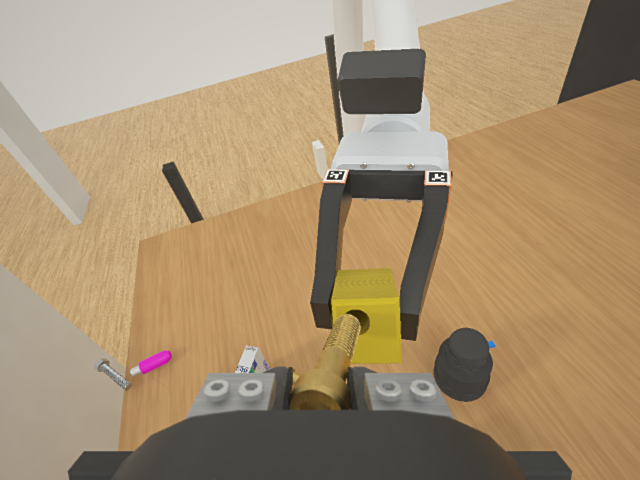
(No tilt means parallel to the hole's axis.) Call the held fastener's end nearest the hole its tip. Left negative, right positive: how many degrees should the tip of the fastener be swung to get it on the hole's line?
-7.5°
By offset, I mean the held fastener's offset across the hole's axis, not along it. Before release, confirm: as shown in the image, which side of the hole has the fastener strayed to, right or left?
Left
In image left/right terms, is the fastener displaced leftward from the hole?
Yes
